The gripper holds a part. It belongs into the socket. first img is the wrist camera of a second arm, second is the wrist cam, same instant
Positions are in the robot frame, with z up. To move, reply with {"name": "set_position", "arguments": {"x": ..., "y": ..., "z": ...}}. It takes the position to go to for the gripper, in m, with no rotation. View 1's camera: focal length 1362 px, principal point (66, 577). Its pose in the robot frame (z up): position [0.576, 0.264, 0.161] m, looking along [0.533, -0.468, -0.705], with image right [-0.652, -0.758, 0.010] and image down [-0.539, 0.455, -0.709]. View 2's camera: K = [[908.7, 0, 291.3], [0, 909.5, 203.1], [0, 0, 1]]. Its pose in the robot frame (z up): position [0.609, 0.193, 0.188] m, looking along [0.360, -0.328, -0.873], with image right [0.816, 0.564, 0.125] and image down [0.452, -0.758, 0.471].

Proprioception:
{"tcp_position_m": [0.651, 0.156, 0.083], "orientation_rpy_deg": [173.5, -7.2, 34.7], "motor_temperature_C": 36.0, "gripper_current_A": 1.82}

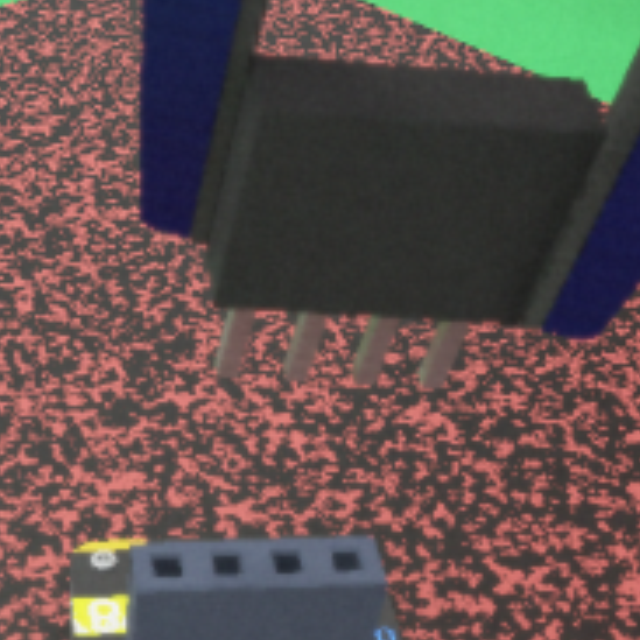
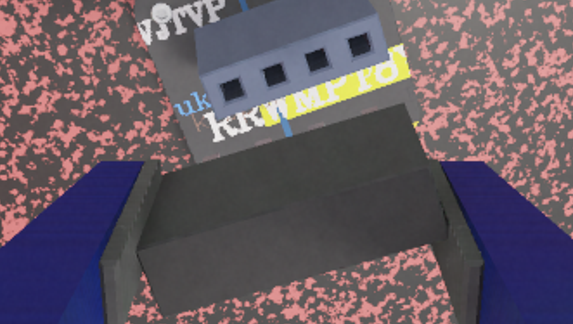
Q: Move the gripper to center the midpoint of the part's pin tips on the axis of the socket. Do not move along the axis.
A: {"name": "set_position", "arguments": {"x": 0.655, "y": 0.158, "z": 0.083}}
